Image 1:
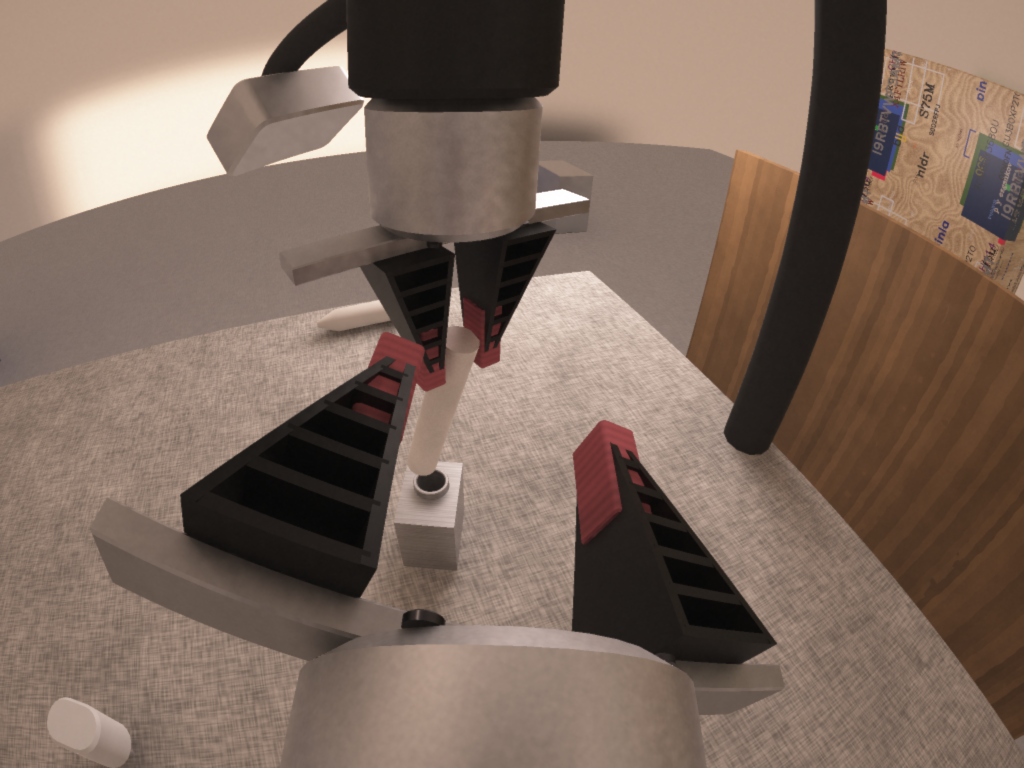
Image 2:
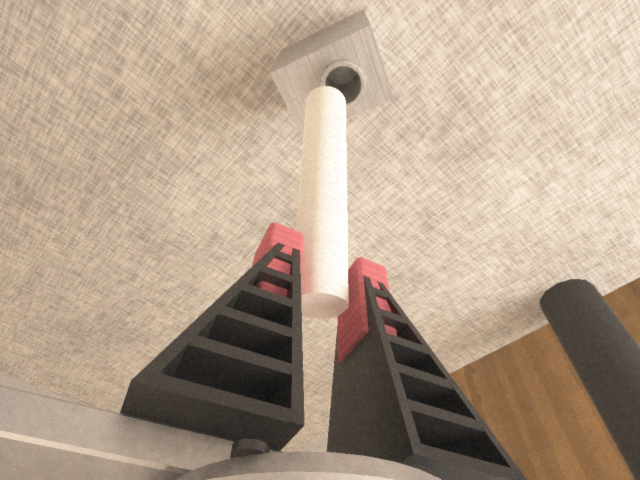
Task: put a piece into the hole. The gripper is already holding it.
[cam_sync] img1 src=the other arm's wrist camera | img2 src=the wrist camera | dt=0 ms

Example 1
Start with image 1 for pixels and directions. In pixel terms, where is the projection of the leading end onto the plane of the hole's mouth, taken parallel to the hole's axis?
(424, 489)
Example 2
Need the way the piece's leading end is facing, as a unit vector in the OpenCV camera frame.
[-0.30, 0.66, 0.69]
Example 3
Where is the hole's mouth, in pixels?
(430, 480)
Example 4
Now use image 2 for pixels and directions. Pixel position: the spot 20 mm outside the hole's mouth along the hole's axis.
(344, 101)
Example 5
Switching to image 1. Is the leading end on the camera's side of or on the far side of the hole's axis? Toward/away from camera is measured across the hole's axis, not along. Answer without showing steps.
Camera's side
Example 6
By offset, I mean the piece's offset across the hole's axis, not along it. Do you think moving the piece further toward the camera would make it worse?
Yes
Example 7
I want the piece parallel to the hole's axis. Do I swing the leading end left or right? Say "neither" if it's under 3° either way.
Right
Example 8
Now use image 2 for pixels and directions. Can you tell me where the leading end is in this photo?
(325, 104)
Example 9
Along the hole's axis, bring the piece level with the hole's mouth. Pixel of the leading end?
(326, 87)
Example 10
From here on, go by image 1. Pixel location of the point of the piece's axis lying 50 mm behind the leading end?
(440, 401)
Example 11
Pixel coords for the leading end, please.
(421, 462)
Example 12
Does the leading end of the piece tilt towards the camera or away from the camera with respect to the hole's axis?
Away
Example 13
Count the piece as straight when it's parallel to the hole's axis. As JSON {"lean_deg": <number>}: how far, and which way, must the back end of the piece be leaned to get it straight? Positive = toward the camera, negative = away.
{"lean_deg": -11}
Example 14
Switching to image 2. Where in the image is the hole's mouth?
(342, 86)
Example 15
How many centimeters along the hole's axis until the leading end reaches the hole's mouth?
2.16 cm
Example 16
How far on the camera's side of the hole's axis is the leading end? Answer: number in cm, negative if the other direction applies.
-0.03
